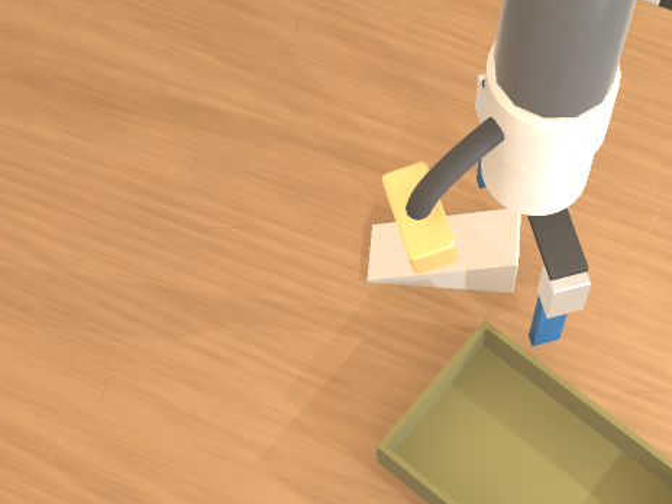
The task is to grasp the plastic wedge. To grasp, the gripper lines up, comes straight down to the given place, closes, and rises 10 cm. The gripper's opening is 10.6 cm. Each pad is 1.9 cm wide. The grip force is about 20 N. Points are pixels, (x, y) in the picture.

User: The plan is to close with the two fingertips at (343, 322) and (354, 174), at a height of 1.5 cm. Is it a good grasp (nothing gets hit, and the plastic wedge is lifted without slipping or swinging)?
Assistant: No
